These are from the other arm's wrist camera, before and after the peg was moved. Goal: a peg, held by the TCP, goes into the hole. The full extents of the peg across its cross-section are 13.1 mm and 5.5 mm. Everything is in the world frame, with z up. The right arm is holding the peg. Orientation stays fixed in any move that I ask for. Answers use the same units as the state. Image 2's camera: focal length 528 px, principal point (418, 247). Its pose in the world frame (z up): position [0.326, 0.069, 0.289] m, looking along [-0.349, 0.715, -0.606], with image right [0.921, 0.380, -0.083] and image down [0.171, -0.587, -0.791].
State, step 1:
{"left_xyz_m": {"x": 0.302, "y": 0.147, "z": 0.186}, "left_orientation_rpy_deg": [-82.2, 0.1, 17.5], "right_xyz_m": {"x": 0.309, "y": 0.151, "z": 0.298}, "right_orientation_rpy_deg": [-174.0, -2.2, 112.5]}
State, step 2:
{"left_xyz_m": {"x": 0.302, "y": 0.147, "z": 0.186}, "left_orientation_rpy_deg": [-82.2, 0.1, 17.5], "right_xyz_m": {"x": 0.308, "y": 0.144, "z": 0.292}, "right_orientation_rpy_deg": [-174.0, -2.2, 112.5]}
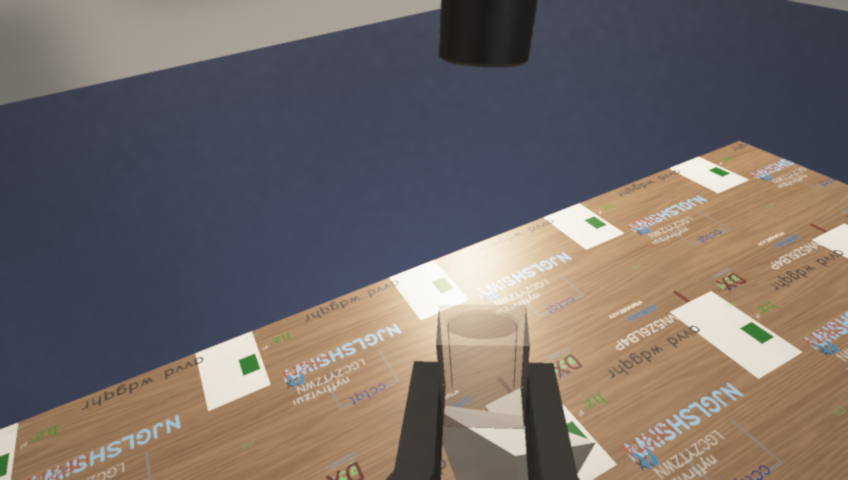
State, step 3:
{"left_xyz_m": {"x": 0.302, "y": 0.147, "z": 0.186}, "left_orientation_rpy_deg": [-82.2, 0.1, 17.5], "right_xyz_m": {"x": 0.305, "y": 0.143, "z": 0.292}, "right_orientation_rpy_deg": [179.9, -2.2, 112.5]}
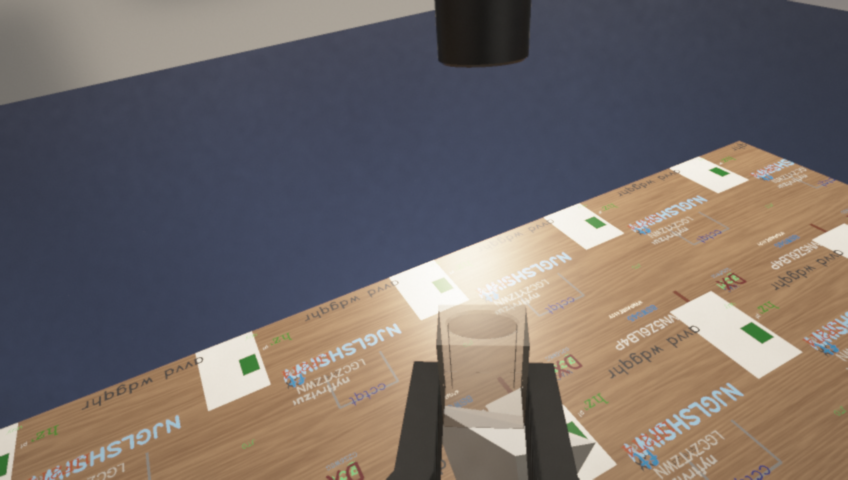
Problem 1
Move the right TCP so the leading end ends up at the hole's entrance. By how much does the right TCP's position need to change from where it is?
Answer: {"x": -0.001, "y": 0.002, "z": -0.056}

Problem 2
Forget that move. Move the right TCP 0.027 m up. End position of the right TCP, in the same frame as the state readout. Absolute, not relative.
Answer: {"x": 0.305, "y": 0.143, "z": 0.319}
